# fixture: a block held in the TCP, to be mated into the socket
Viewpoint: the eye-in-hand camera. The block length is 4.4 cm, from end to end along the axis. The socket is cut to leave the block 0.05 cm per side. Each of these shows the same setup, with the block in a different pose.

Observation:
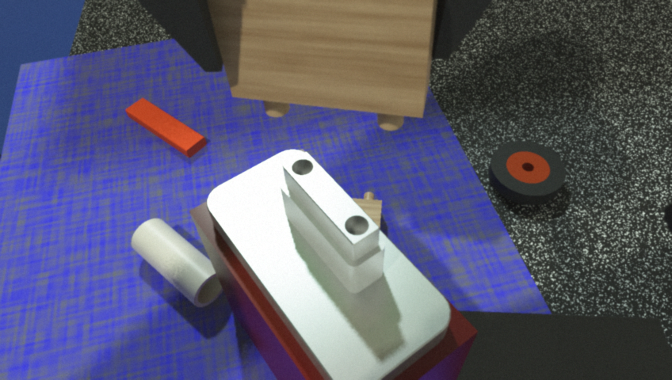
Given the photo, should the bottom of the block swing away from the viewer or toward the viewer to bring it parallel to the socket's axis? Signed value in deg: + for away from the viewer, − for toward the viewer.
2
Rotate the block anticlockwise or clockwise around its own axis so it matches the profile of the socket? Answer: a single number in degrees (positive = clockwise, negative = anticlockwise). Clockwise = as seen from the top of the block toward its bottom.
41
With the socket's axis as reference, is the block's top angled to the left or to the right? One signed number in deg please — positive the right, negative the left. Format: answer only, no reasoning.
-1
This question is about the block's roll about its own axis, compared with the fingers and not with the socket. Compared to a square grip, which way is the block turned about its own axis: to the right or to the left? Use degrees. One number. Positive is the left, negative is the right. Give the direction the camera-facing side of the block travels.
16
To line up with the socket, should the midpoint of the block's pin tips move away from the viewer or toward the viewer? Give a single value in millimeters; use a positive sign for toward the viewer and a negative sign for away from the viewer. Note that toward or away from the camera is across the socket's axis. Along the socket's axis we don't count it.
-4.7
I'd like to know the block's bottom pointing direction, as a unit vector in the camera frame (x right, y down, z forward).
[0.06, 0.64, 0.77]

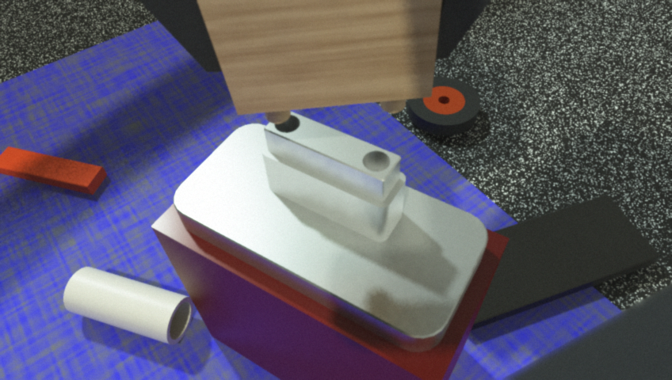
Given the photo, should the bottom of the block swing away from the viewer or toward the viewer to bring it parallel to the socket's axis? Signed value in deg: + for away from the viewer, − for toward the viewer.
-5
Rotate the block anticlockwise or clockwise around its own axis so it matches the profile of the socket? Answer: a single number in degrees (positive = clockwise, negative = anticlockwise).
34
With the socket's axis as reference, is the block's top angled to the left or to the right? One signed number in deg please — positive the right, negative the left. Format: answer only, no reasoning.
-3
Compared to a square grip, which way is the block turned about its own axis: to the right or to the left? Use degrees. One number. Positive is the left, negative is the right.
0
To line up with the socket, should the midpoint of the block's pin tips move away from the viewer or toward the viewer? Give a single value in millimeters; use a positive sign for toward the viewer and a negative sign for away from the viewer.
-2.8
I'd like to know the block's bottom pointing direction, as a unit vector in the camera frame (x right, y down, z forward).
[0.08, 0.54, 0.84]

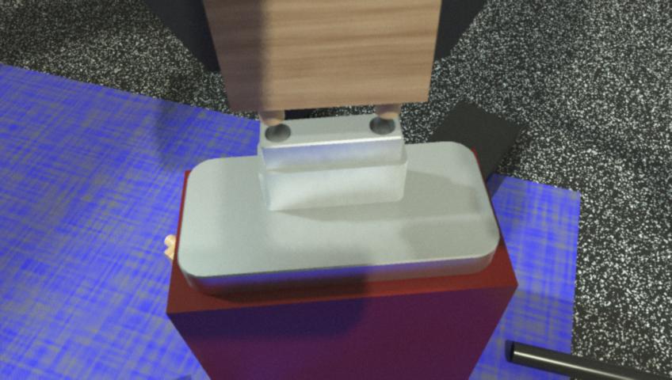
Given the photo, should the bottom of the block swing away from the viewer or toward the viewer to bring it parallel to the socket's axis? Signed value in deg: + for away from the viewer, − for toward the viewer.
1
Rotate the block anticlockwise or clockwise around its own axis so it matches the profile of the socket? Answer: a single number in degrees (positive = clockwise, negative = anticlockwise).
-1
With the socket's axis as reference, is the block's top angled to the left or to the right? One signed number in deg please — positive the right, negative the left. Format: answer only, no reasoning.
0
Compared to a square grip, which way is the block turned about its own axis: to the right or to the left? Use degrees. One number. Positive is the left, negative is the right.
0
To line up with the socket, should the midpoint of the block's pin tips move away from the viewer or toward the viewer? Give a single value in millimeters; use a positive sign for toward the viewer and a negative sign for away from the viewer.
-6.8
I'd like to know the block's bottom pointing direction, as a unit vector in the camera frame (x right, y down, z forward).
[0.03, 0.62, 0.79]

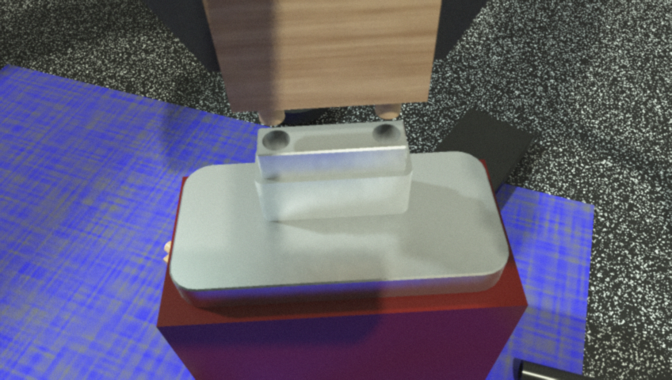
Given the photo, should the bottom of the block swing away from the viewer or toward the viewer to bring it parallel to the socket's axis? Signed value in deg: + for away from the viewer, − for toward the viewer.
0
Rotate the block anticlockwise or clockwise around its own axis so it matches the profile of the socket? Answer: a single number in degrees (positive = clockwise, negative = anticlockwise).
0
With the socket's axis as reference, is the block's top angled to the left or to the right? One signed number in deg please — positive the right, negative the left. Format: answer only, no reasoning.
0
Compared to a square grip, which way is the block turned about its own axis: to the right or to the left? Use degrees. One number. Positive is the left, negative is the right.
0
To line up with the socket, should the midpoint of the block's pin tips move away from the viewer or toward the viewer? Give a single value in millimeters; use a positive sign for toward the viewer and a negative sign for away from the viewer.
0.0
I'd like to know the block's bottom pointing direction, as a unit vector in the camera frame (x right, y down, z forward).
[0.03, 0.62, 0.79]

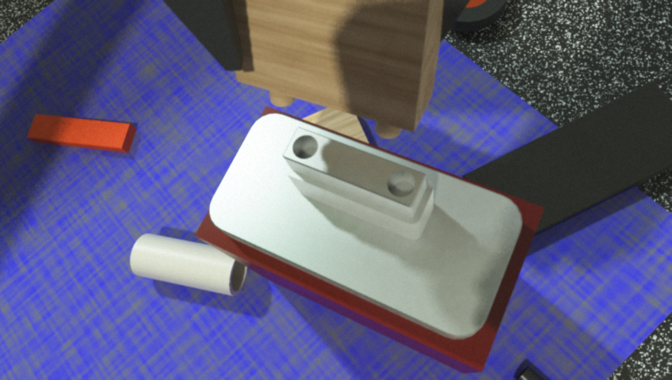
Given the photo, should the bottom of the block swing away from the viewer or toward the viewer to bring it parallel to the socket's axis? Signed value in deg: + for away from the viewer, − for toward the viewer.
16
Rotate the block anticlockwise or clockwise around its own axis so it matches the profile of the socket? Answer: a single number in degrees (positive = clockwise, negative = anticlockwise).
3
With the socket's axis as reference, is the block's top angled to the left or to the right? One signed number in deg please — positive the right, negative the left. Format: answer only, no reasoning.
13
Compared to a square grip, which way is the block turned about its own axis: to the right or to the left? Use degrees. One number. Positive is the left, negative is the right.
27
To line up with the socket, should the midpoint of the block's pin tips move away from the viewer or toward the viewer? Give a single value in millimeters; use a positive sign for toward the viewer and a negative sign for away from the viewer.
8.4
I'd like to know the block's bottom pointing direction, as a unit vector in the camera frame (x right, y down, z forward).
[0.03, 0.62, 0.79]

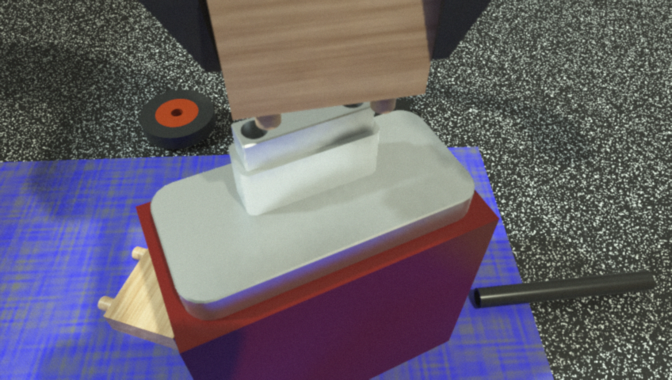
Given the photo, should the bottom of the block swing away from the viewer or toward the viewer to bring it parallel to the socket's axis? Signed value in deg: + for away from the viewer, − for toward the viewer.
-3
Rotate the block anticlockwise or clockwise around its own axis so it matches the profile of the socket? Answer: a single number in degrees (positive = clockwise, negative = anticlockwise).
-14
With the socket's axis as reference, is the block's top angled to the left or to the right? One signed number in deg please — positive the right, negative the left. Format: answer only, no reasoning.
0
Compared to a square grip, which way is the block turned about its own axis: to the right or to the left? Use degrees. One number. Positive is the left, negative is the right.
-9
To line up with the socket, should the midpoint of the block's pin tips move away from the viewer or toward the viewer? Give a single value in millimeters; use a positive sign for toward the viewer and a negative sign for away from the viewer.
-9.7
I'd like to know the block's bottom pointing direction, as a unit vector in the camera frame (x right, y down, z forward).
[0.00, 0.61, 0.80]

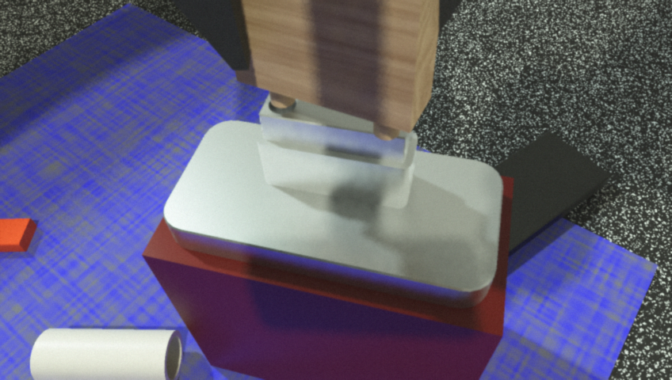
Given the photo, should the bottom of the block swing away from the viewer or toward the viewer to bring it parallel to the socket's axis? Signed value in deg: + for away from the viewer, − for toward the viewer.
2
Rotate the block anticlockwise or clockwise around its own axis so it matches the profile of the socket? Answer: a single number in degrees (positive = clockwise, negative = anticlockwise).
-12
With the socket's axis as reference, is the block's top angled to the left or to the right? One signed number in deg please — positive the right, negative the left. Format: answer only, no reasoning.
-1
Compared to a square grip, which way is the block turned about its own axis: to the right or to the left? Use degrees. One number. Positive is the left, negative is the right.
29
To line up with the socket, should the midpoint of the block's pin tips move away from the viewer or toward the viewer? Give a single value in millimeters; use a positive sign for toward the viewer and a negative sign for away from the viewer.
-4.1
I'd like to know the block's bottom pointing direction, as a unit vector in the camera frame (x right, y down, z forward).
[0.05, 0.64, 0.77]

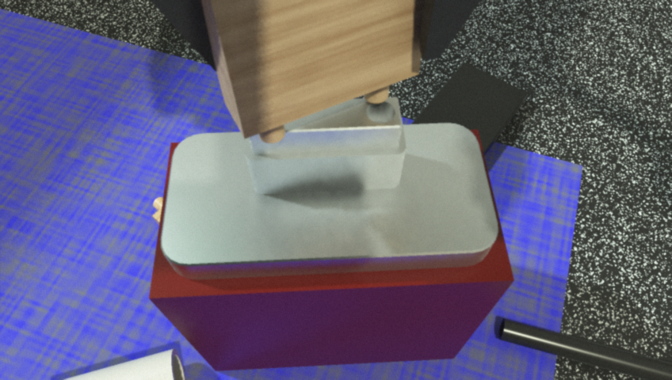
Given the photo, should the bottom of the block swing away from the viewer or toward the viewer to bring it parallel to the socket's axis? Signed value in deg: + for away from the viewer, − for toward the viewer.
7
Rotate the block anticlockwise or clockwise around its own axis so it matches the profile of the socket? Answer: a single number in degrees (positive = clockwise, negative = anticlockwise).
24
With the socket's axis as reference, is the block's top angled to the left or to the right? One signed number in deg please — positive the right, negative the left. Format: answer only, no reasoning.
-1
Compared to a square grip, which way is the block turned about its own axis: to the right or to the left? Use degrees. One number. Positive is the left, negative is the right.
-24
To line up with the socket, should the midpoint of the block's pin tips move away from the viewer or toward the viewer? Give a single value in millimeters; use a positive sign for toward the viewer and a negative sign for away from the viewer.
-2.2
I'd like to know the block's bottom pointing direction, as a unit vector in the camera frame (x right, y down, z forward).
[0.03, 0.62, 0.79]
